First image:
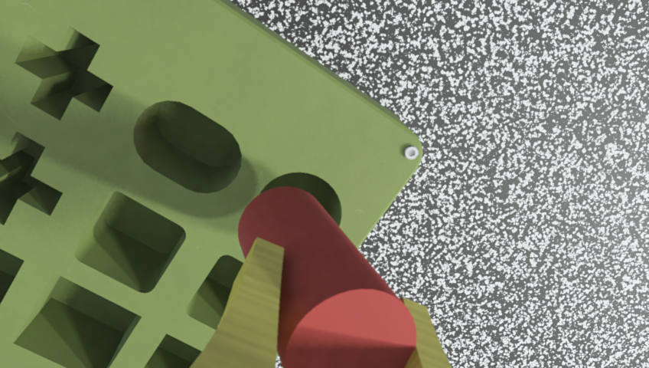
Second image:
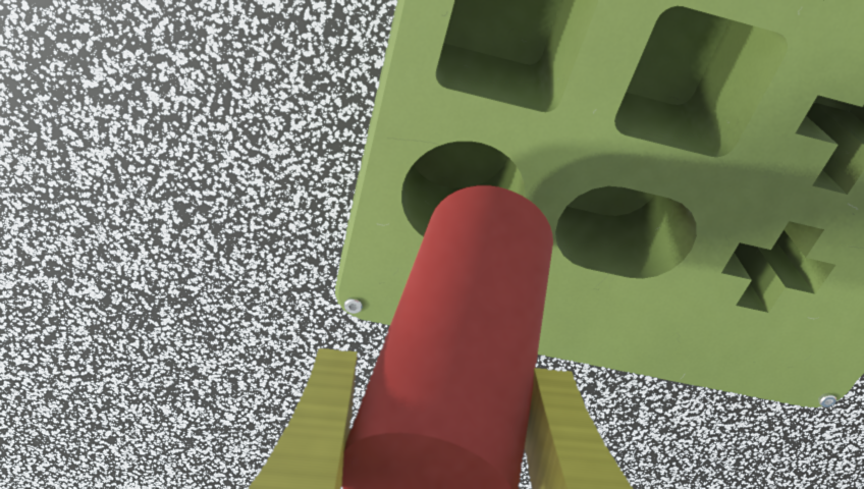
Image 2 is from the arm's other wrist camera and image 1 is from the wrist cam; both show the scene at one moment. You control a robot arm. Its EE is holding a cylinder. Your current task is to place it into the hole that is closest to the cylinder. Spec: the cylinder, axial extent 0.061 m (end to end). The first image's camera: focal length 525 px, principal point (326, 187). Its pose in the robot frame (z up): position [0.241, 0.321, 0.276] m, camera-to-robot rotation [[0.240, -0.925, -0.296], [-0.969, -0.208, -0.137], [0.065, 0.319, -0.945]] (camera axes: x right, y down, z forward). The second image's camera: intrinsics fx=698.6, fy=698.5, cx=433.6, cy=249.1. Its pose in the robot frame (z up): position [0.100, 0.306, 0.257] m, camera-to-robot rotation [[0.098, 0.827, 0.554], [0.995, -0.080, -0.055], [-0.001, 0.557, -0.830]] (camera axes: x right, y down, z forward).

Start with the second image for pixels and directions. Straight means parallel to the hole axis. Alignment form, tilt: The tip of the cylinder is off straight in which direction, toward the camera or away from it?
The tip is off straight by 3° toward the camera.
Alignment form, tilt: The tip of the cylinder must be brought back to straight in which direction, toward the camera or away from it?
The tip must be brought back 3° away from the camera.
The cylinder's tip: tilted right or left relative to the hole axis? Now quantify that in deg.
right, 13 degrees
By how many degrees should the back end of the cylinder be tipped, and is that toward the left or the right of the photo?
13°, toward the right.
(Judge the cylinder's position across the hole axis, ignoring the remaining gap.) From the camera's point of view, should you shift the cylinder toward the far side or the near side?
The near side
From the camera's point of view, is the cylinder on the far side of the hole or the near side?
The far side
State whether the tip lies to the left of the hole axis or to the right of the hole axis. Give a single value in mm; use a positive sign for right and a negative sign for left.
+5
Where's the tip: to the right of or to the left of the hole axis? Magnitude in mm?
right, 5 mm
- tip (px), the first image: (282, 229)
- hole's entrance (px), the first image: (298, 214)
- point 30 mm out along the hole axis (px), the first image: (299, 254)
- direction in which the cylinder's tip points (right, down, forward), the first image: [-0.29, -0.31, 0.91]
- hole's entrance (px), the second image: (463, 197)
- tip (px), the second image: (490, 238)
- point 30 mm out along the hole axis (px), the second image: (468, 273)
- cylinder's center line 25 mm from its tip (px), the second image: (469, 319)
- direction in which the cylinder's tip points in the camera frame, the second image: [0.22, -0.61, 0.77]
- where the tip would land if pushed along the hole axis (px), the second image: (485, 198)
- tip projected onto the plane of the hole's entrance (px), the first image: (283, 208)
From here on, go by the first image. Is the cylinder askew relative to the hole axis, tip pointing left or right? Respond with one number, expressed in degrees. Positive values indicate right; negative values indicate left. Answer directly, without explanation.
-13
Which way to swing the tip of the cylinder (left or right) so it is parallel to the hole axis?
right
